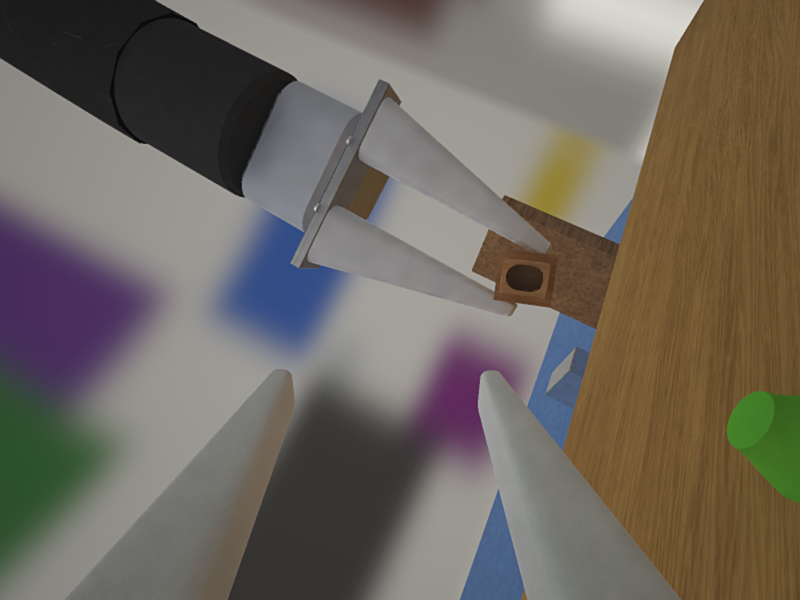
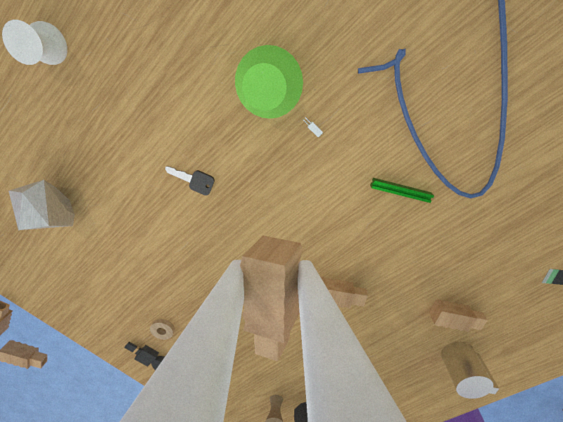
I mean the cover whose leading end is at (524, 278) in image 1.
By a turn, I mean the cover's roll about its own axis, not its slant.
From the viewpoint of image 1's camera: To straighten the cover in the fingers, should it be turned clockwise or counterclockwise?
clockwise

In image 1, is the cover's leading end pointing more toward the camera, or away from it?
toward

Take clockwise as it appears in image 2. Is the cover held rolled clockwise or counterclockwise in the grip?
clockwise

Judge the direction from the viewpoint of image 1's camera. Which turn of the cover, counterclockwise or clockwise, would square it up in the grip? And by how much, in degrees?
clockwise, 22°

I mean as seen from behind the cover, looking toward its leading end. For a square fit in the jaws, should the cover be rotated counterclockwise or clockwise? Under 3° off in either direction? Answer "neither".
counterclockwise
